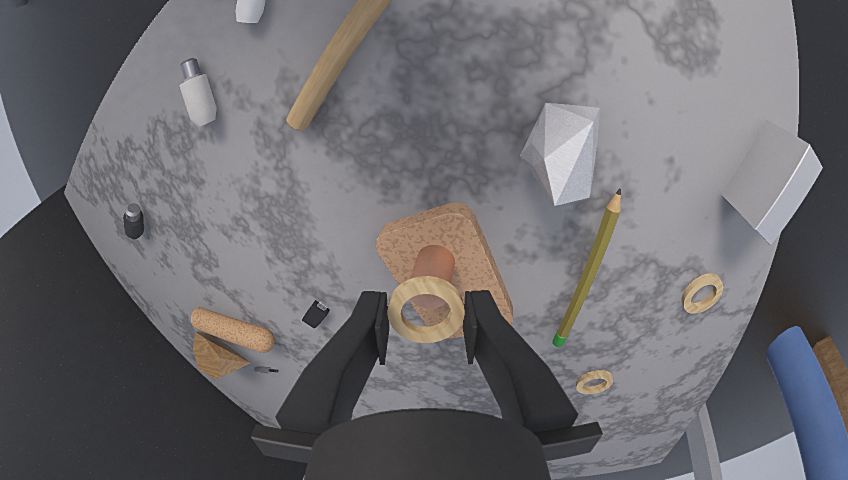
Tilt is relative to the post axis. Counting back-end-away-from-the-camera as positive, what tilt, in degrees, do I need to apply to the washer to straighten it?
13 degrees
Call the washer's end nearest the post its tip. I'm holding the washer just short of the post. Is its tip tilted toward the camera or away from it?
Away from the camera.
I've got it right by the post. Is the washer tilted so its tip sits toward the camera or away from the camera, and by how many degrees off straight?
Tip away from the camera, 13°
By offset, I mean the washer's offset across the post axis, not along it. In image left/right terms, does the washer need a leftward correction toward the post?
Yes
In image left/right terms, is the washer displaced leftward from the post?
No
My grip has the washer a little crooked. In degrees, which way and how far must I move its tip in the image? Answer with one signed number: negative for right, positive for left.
-9°
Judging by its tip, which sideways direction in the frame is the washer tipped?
Left
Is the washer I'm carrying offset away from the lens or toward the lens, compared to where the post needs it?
It's offset toward the lens.
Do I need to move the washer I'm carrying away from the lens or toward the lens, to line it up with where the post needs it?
I need to move it away from the lens.
